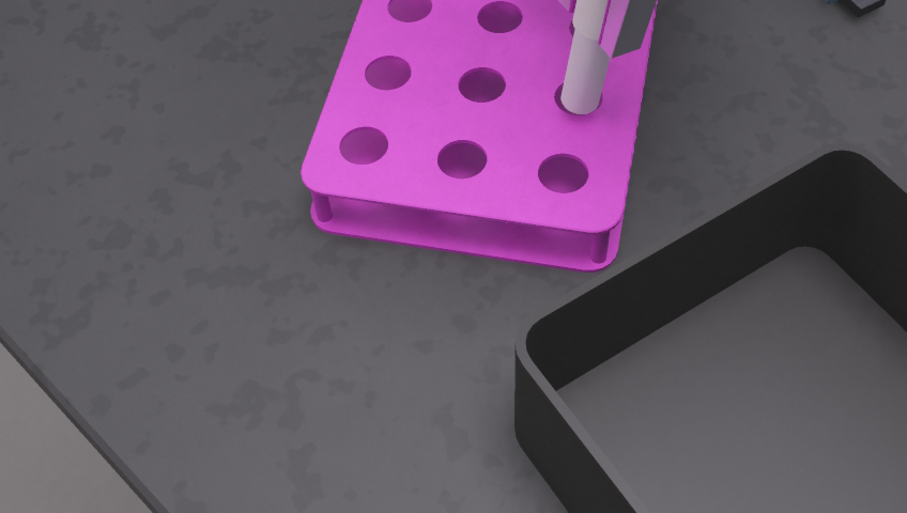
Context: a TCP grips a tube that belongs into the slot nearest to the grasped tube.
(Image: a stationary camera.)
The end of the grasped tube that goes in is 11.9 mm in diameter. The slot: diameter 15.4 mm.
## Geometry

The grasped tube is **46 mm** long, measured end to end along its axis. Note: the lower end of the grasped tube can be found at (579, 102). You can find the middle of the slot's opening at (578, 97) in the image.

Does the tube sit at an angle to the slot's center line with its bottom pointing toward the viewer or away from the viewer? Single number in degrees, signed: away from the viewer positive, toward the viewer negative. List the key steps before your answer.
If it were straight, the tube would be seen about 42° from end-on
It's seen about 47° from end-on
Its rear end leans 47 - 42 = 5° away from the viewer, so its bottom points toward the viewer
=> -5

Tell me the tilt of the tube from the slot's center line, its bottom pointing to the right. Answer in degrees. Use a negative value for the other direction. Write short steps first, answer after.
Bottom at (579, 102)
30 mm back along its center line: (596, 27)
If it were straight, that would be at (584, 32)
The difference has a component of 11.3 px to the right
At about 3.48 px/mm, that's 11.3 / 3.48 = 3.2 mm
Its rear end leans asin(3.2 / 30) = 6° that way, so its bottom points to the left
=> -6

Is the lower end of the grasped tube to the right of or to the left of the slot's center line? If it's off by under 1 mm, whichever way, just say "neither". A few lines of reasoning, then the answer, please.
Bottom at (579, 102), slot at (578, 97)
Gap along the axis ≈ 3.9 mm
Pushed straight in, it lands at (578, 110)
Its miss has a component of 1.3 px to the right
Scale that way ≈ 3.19 px/mm
Offset = 1.3 / 3.19 = 0.4 mm
=> neither

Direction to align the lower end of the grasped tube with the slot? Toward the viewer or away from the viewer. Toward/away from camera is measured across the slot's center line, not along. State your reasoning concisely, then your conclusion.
Bottom at (579, 102), slot at (578, 97)
Gap along the axis ≈ 3.9 mm
Pushed straight in, it lands at (578, 110)
Its miss has a component of 13.4 px toward the viewer
Scale that way ≈ 2.38 px/mm
Offset = 13.4 / 2.38 = 5.6 mm
=> away
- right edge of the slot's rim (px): (602, 98)
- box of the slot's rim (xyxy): [554, 79, 602, 115]
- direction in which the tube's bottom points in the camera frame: [-0.07, 0.61, 0.79]
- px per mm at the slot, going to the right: 3.2
